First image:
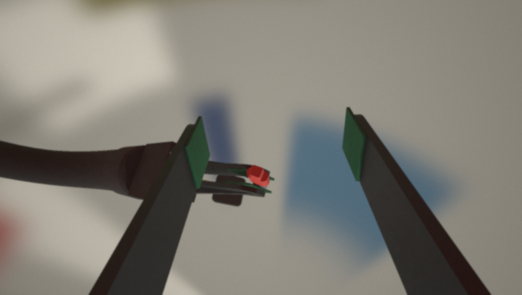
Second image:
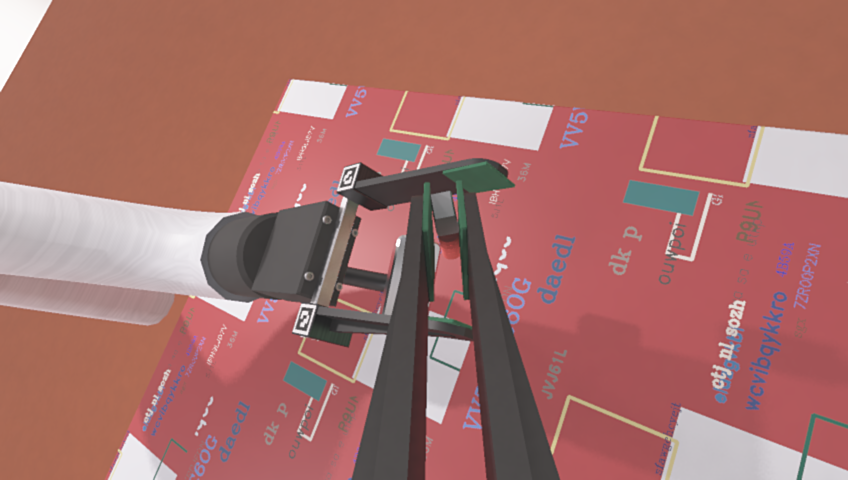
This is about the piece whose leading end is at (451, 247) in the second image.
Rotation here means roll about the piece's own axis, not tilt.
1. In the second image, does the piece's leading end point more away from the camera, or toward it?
away
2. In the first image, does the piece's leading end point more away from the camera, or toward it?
toward
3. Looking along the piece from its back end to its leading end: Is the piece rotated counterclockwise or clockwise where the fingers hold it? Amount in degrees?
7.6° counterclockwise
